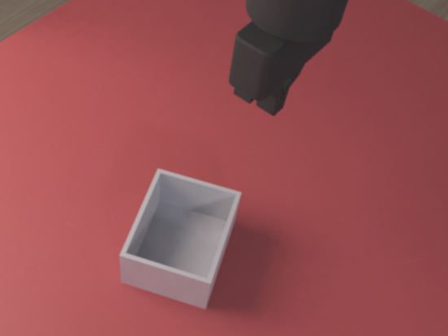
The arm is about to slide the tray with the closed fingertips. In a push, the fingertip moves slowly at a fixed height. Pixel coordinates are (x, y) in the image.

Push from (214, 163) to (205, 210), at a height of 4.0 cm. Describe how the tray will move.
It slides, and turns clockwise by about 15° (seen from above).
